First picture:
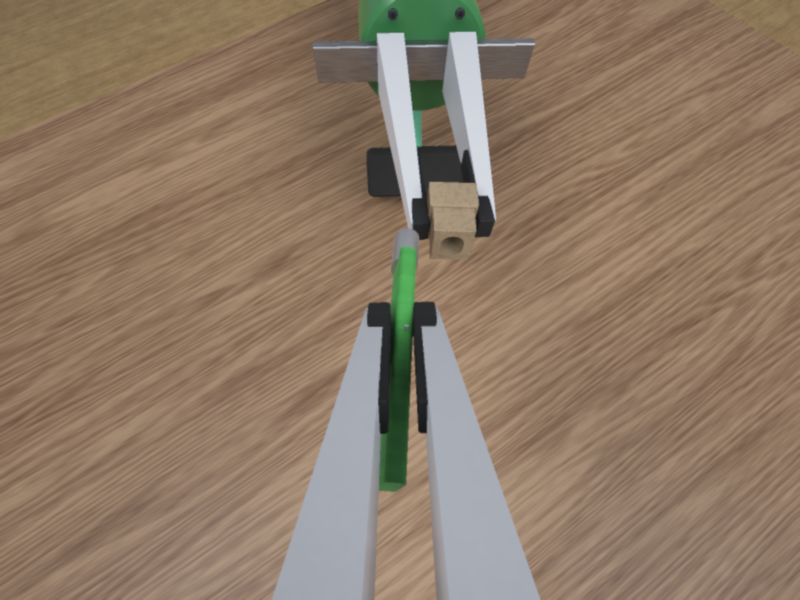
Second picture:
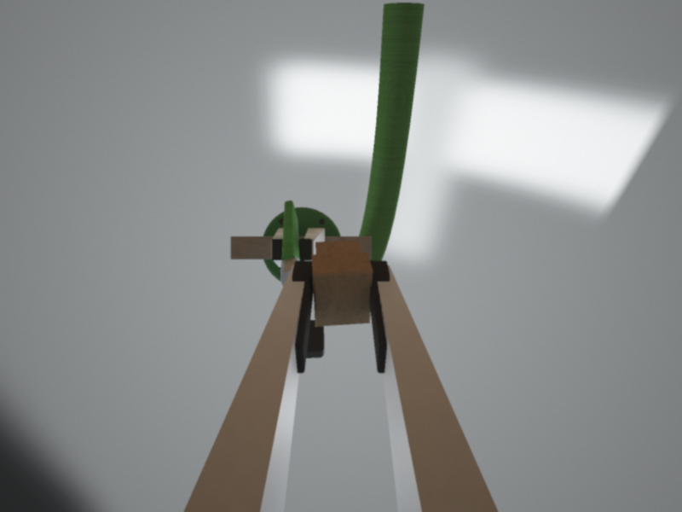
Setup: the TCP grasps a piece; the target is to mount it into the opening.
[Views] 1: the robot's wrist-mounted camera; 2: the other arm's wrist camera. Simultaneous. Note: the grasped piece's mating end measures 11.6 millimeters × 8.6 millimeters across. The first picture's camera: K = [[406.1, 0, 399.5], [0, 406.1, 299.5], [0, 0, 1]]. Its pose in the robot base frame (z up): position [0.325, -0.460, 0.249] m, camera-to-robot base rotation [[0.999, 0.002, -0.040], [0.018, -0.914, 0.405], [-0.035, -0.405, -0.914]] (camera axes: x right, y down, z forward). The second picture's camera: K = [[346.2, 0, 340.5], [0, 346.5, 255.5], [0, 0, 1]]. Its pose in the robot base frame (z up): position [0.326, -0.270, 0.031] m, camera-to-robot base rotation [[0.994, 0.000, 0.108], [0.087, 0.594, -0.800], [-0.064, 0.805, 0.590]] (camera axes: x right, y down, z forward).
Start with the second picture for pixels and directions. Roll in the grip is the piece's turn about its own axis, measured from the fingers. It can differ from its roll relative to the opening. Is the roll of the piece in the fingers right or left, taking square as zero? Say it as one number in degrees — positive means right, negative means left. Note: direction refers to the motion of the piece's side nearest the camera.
-12
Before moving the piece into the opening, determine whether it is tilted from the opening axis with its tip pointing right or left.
Right
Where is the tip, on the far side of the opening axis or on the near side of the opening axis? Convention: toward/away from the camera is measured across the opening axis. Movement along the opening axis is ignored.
Far side
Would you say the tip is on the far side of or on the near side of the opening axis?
Far side
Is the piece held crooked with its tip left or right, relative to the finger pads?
Right
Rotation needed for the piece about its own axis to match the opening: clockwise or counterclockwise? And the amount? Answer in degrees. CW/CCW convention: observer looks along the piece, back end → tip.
Counterclockwise, 10°
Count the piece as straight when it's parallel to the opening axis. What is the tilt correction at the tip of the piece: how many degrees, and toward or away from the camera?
3° away from the camera
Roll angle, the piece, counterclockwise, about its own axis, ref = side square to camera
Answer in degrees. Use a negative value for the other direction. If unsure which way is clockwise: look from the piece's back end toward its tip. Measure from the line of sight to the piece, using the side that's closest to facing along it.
-14
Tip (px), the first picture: (405, 238)
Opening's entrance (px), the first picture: (451, 246)
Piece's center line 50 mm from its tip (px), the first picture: (397, 369)
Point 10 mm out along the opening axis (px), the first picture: (452, 267)
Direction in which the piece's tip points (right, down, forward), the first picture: [0.06, -0.84, 0.54]
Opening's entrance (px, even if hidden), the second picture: (336, 262)
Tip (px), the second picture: (291, 281)
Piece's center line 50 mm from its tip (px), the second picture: (291, 232)
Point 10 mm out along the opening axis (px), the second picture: (334, 249)
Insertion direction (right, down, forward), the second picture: [0.09, 0.51, -0.85]
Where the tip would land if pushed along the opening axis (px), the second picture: (291, 292)
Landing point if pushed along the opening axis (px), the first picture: (406, 222)
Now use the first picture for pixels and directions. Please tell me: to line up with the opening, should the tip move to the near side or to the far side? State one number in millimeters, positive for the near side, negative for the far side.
-14.9
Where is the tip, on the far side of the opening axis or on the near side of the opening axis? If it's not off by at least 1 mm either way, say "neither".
Near side
